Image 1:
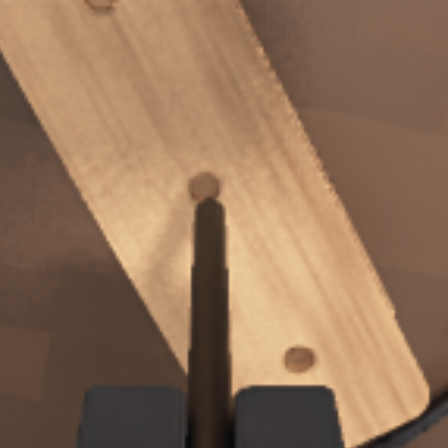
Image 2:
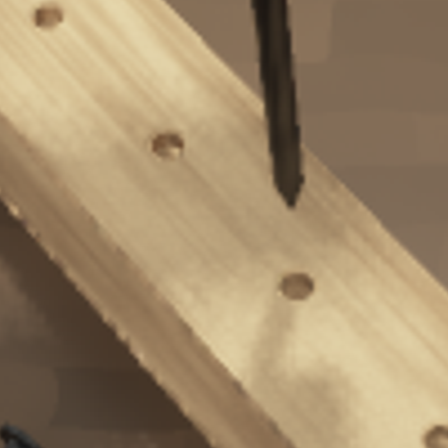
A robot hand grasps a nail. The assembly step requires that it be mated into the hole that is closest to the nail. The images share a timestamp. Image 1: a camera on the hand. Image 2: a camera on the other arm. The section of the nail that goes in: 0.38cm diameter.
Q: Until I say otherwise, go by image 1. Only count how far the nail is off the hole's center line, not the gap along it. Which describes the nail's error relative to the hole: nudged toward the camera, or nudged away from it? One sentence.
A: It's nudged toward the camera.
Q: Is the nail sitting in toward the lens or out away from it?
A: in
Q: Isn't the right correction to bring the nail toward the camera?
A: No
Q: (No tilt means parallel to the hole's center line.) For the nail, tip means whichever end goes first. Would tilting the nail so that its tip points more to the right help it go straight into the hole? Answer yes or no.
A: no
